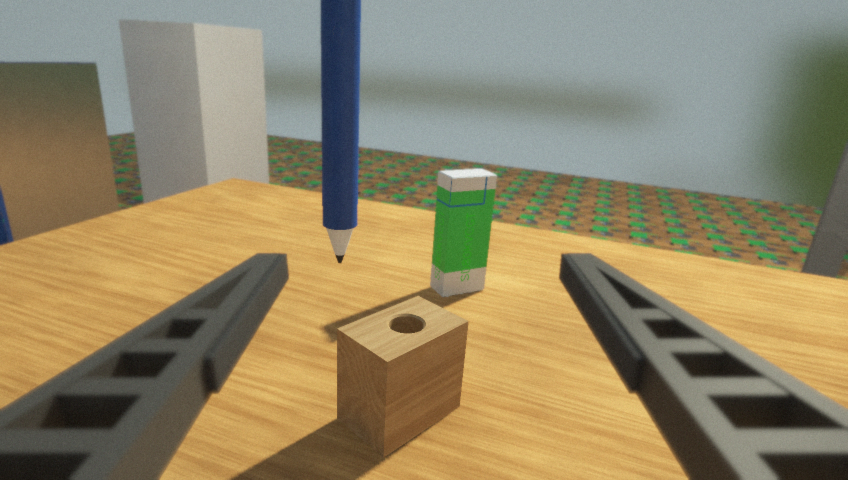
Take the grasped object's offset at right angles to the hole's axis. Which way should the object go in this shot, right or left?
It should go right.

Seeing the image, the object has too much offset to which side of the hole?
The left

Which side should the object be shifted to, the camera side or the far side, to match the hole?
The far side, 2.5 mm.

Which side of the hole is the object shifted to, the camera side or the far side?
The camera side, 2.5 mm.

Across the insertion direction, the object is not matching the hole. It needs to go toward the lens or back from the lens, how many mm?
Back from the lens, 2.5 mm.
